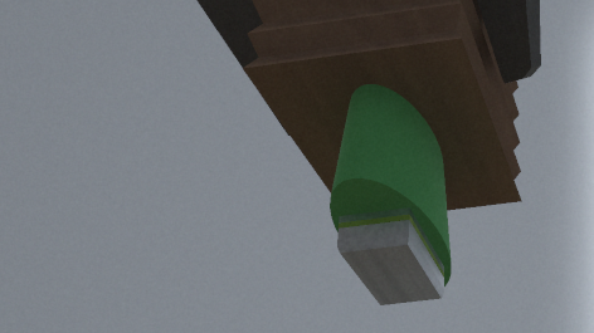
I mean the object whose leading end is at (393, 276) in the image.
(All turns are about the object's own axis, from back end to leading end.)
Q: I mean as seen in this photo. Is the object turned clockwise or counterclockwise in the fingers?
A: clockwise
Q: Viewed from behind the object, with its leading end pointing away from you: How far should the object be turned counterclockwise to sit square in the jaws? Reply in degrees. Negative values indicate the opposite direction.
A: -11
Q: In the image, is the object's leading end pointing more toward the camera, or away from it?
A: toward
